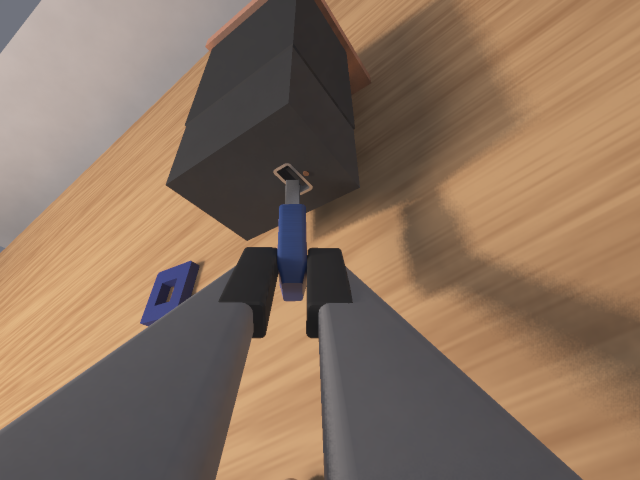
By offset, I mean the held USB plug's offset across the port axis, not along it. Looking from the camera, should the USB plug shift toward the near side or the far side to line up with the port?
Near side
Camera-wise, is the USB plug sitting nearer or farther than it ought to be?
farther
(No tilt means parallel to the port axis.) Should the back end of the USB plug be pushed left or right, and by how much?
Left, 1.7°
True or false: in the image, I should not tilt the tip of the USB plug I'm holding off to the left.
True
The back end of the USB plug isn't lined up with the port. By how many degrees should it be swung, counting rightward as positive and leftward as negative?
-1.7°
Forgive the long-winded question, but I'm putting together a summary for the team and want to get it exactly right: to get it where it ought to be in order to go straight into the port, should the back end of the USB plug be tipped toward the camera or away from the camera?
Away
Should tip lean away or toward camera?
toward
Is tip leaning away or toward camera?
away
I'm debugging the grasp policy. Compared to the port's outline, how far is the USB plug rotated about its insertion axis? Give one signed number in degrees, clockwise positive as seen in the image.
36.6°
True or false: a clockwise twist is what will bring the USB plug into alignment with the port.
False
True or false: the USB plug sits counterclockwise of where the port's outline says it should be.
False.
